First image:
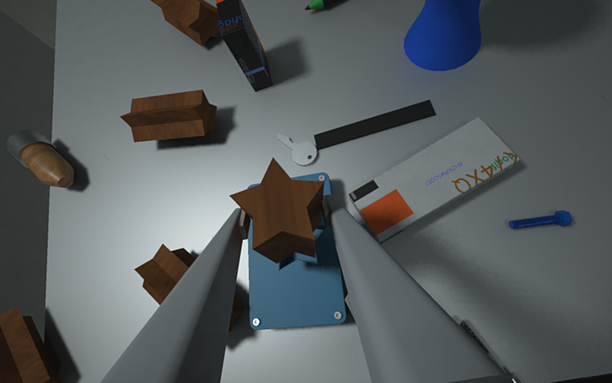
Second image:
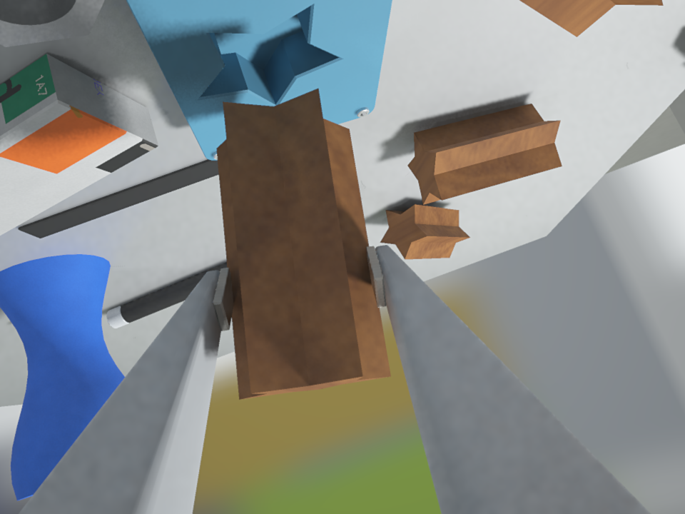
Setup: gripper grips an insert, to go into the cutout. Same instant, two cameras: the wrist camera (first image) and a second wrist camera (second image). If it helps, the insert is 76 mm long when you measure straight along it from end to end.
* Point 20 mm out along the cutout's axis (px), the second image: [288, 120]
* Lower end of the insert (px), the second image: [280, 127]
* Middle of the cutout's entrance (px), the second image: [268, 64]
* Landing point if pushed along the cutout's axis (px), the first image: [300, 239]
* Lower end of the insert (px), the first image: [292, 234]
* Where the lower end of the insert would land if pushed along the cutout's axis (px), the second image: [259, 67]
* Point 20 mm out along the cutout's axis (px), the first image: [288, 235]
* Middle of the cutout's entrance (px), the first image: [296, 240]
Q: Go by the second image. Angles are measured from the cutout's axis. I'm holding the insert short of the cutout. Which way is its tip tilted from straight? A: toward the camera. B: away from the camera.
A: B
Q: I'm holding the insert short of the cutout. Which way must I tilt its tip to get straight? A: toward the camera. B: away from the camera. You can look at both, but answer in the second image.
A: A
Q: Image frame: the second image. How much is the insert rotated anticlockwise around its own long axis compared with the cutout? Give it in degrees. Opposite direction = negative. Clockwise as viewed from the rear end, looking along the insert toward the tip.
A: 3
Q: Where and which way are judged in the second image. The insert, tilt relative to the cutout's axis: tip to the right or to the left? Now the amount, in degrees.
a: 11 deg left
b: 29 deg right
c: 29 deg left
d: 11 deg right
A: d
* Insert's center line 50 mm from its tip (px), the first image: [284, 217]
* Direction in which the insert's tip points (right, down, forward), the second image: [-0.15, -0.95, 0.27]
